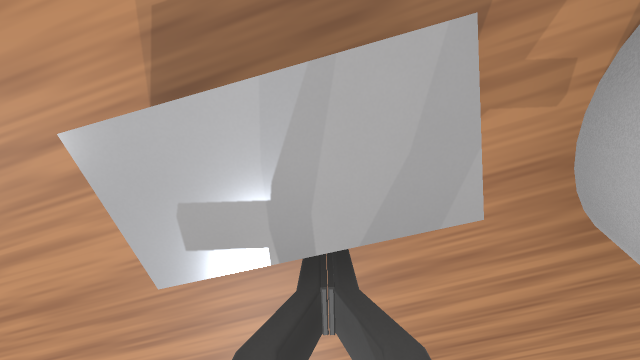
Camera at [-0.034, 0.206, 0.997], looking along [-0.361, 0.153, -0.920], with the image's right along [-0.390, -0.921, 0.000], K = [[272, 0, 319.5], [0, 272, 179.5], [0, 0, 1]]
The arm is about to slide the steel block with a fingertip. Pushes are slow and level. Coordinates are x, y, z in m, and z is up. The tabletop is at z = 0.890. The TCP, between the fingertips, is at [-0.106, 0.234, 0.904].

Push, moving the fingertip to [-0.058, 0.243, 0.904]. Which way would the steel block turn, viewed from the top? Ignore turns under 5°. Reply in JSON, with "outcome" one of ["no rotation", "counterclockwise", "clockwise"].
{"outcome": "clockwise"}

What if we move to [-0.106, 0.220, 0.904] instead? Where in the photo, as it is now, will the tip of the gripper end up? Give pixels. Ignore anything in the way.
[356, 250]
